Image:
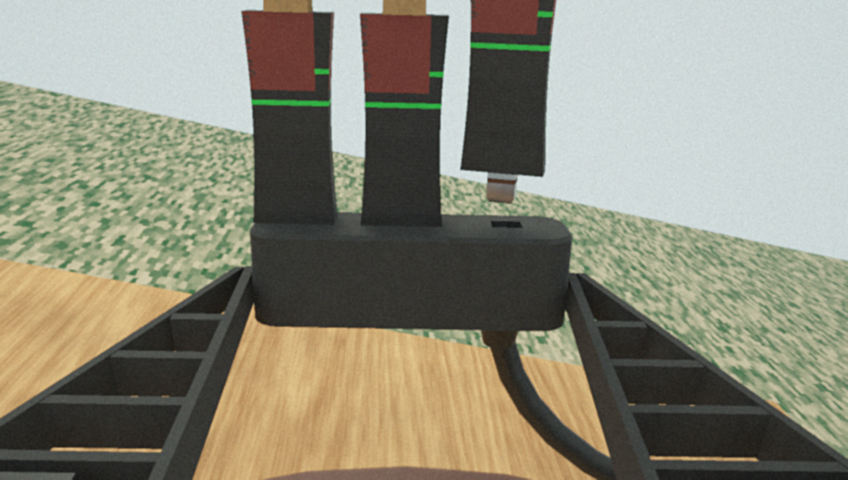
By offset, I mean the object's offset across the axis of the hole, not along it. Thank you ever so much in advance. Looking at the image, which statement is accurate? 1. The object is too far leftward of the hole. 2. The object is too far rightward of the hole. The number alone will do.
1

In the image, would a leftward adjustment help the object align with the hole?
No
